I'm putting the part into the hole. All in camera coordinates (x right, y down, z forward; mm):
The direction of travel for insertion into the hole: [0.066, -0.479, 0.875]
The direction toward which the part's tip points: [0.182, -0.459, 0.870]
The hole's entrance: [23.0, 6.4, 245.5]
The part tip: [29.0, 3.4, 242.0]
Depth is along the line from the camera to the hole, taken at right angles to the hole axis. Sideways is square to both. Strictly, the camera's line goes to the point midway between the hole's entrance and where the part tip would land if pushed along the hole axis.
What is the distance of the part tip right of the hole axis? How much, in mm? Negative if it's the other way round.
6.5

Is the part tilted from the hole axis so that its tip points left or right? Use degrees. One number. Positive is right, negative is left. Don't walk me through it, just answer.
7

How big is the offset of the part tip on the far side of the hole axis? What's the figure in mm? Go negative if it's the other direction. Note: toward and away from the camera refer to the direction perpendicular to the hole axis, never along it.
-3.7

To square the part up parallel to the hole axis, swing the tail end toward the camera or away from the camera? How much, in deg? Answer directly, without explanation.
away, 2°
